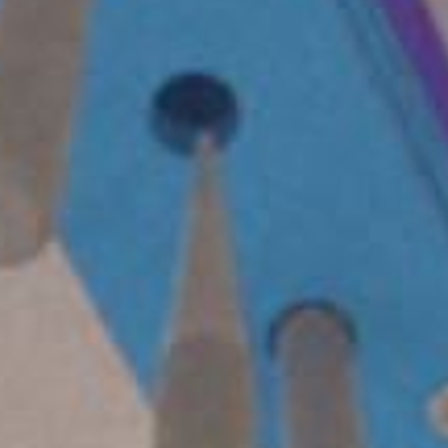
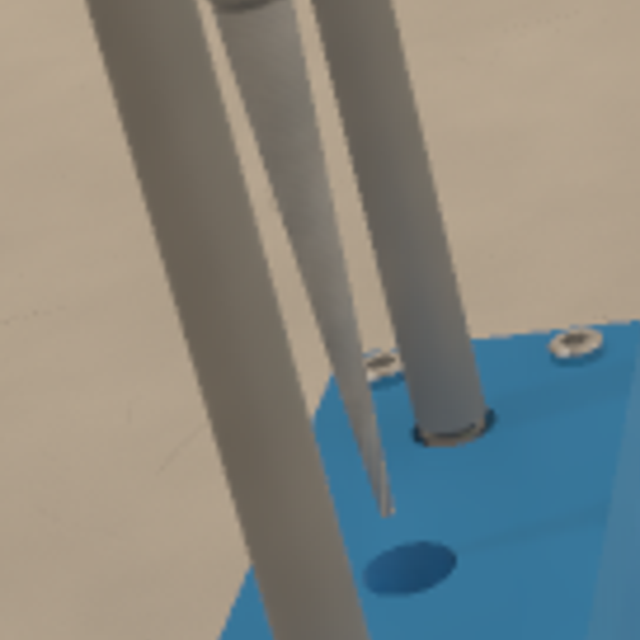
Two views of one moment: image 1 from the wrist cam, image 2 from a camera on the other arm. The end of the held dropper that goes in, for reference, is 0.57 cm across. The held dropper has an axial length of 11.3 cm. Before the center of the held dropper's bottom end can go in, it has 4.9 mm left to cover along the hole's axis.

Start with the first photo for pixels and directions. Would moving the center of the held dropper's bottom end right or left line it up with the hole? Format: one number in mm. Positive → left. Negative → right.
0.9
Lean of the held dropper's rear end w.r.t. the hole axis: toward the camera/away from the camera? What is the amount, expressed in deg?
0 deg
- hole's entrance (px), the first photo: (194,115)
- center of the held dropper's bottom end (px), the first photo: (204,138)
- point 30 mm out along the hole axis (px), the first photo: (192,264)
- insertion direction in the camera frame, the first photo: [0.00, -0.38, 0.93]
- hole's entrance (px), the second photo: (408,568)
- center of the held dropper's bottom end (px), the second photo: (387,512)
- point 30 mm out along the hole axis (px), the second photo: (319,224)
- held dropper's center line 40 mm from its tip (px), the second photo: (260,32)
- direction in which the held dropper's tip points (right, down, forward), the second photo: [0.23, 0.87, 0.43]
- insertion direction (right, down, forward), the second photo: [0.23, 0.87, 0.43]
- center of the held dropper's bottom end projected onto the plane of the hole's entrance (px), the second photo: (401,565)
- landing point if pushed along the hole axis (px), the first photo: (204,116)
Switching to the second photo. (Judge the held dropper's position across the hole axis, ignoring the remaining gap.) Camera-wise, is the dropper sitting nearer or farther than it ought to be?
farther
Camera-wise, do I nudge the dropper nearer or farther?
nearer
